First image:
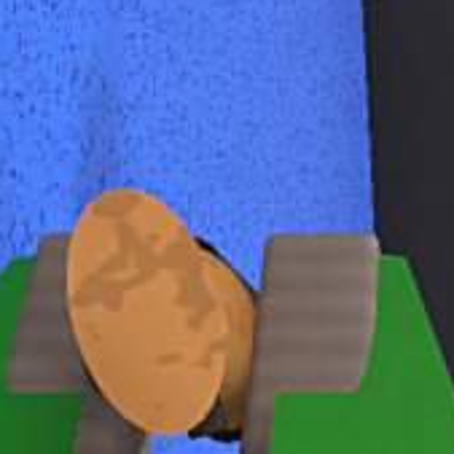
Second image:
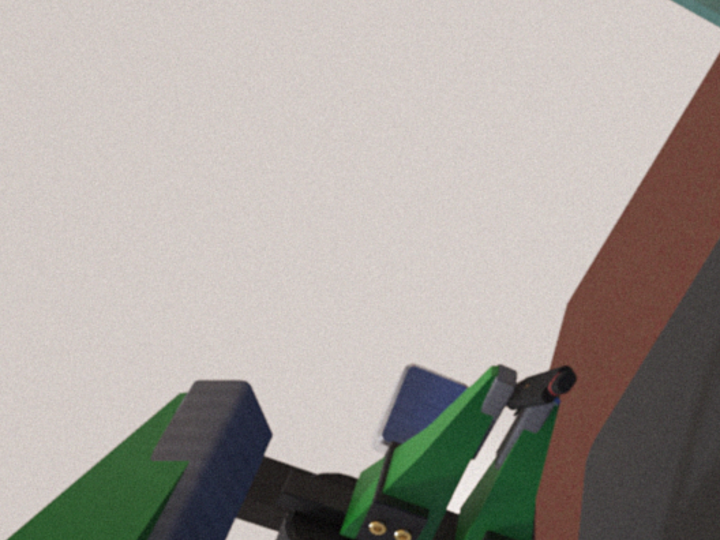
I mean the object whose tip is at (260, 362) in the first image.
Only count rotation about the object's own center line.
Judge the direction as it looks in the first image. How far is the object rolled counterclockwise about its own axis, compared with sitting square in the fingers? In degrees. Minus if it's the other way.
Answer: 17
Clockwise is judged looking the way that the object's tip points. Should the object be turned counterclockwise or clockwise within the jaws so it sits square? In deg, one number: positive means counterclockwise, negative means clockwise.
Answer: -17
